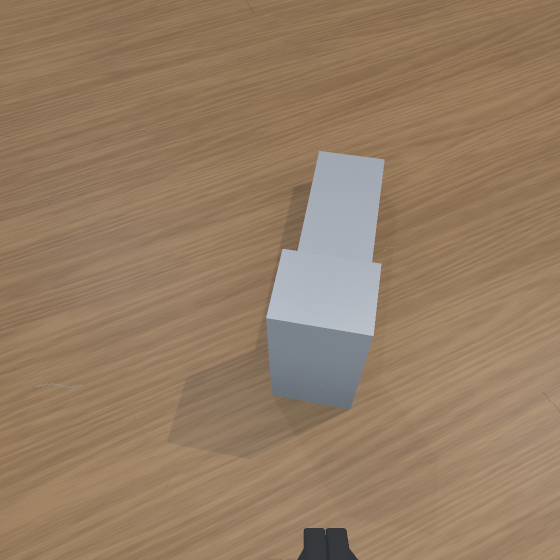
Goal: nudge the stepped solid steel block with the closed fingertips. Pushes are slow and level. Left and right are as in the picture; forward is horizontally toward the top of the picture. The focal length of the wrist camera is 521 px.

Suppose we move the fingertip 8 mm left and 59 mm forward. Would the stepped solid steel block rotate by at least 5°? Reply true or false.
true

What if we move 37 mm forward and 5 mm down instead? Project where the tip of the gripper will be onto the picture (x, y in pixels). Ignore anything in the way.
[318, 412]

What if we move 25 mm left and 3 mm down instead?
[230, 544]
